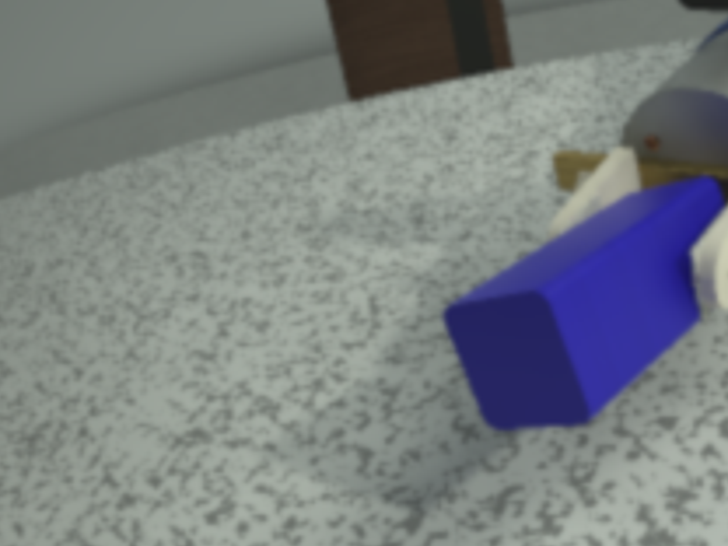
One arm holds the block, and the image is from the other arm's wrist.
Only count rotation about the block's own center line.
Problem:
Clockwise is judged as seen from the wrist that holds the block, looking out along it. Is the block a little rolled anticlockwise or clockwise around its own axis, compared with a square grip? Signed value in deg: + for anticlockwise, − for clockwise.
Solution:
-17
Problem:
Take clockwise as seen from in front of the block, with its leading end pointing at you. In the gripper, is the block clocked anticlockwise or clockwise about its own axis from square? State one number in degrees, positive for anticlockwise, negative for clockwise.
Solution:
+17
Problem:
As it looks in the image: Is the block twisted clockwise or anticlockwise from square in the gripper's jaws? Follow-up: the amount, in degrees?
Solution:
anticlockwise, 17°
